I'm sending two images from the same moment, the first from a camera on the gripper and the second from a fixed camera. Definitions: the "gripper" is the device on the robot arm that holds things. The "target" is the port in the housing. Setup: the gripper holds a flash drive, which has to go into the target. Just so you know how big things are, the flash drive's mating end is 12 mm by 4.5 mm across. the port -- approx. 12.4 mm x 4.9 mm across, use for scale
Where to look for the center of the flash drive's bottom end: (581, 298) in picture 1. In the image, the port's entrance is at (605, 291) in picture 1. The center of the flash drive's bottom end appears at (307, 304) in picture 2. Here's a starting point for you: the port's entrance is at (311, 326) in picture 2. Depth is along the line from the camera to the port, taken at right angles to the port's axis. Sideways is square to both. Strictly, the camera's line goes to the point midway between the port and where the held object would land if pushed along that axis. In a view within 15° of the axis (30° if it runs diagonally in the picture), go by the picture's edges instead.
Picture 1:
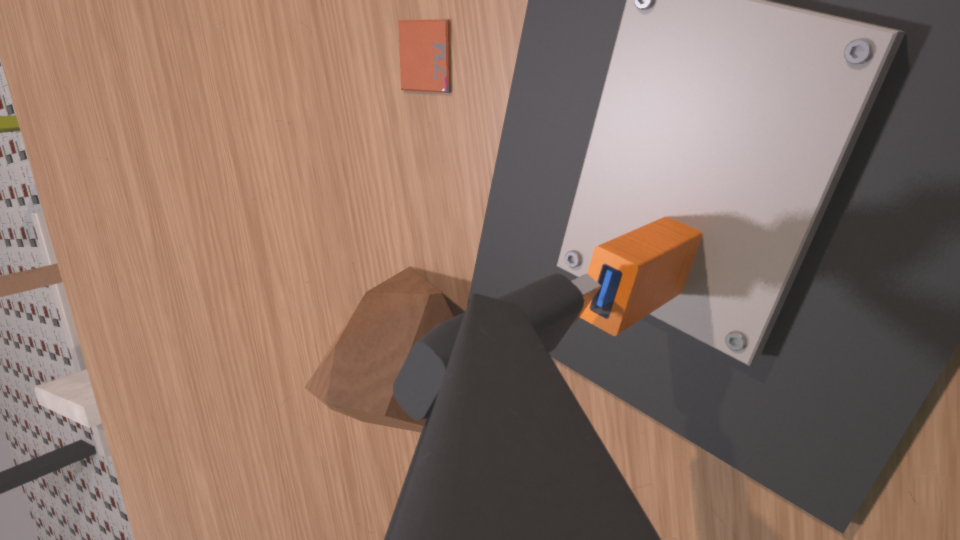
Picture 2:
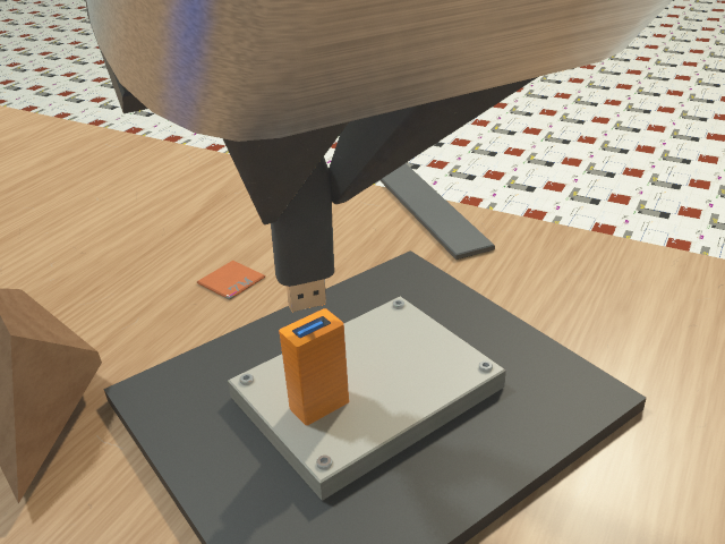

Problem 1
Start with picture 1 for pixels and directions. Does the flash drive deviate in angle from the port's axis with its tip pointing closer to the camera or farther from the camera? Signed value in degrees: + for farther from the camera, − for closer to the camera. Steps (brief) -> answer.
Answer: If it were straight, the flash drive would be seen about 37° from end-on
It's seen about 35° from end-on
Its tail end leans 37 - 35 = 2° closer to the camera, so its tip points farther from the camera
Final answer: 2

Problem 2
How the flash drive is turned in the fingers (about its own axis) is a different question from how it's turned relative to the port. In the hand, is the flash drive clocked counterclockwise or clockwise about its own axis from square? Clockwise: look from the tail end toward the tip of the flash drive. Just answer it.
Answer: Clockwise

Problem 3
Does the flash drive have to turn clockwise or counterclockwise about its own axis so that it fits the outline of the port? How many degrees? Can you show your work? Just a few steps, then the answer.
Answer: Across its tip, its midline runs from (574, 291) to (588, 304)
Matched to the port, that would run from (573, 293) to (589, 302)
So it's rolled about 16° clockwise
Final answer: 16 degrees counterclockwise

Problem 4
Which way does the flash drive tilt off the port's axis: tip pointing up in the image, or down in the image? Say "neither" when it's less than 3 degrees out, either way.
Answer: neither

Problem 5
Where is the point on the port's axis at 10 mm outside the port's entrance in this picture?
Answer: (583, 303)

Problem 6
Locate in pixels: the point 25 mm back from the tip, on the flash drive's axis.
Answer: (517, 331)

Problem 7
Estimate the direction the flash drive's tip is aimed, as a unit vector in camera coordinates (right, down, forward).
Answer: [0.63, -0.23, 0.74]

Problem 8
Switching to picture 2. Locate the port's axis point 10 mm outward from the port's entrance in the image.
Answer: (309, 303)

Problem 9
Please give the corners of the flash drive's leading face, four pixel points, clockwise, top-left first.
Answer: (288, 305), (322, 297), (326, 304), (291, 312)

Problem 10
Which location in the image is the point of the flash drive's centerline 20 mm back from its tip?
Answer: (303, 253)

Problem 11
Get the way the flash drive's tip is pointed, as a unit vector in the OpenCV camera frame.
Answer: [0.01, 0.83, 0.55]

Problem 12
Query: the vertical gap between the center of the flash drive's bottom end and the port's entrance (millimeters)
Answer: 8.3

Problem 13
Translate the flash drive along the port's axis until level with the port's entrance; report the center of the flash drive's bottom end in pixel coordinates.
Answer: (309, 324)

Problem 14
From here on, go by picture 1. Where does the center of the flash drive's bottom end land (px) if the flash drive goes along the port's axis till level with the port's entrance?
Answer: (600, 288)
